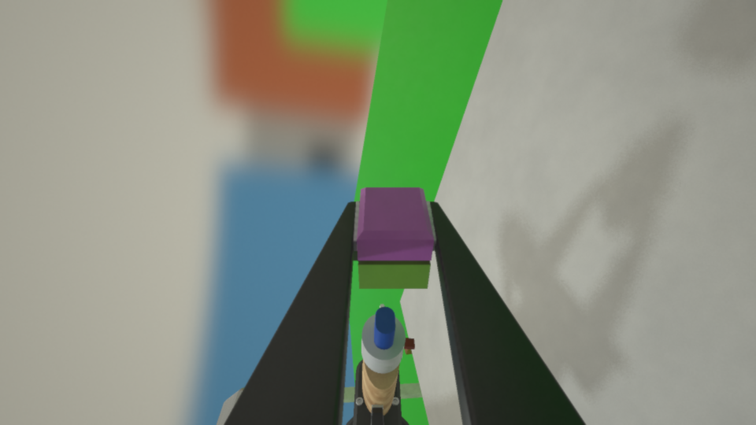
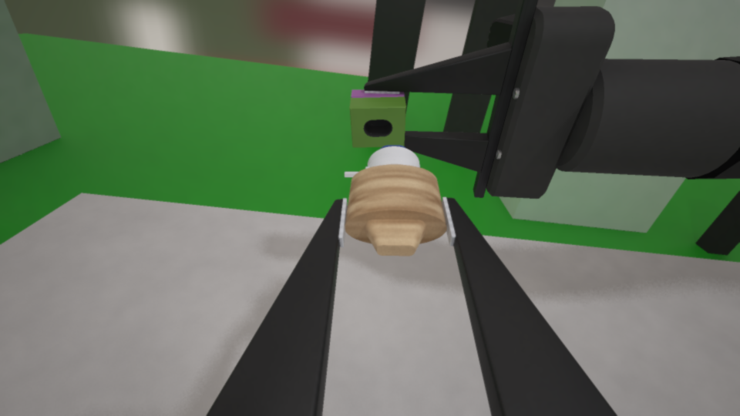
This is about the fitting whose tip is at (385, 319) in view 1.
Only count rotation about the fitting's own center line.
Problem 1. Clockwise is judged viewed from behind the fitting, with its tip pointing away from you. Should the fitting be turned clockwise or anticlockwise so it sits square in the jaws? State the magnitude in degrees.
0°
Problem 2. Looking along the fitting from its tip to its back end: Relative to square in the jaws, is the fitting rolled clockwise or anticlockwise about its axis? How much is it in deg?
0°
